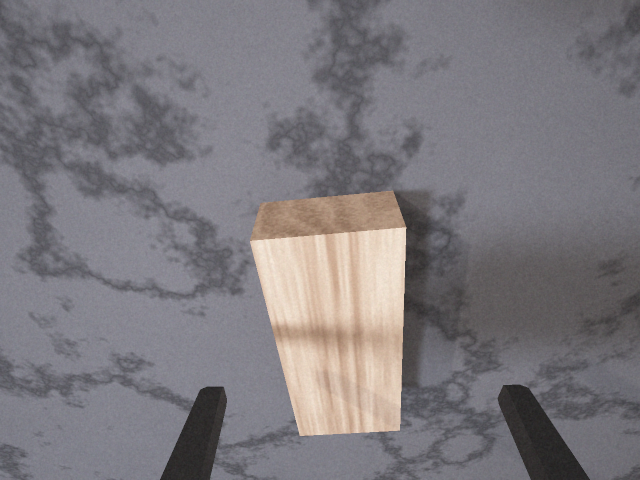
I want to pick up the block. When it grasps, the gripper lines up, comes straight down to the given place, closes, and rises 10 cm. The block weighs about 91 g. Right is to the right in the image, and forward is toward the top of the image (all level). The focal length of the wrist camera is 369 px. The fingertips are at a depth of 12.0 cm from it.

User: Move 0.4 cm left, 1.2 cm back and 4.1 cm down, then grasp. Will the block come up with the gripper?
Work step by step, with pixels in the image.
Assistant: Open fingertips: (240, 323) and (445, 322)
Their height above the table: 1.1 cm
Way in: clear.
The fingers overlap it by 1.4 cm from their tips.
Width at the pads: 5.0 cm
Once gripped, the pads press on it about 5° from head-on.
Weight: about 91 g
Center of mass: (339, 331), 0.4 cm horizontally from the middle of where it's gripped
The pads can hold that.
Answer: Yes.
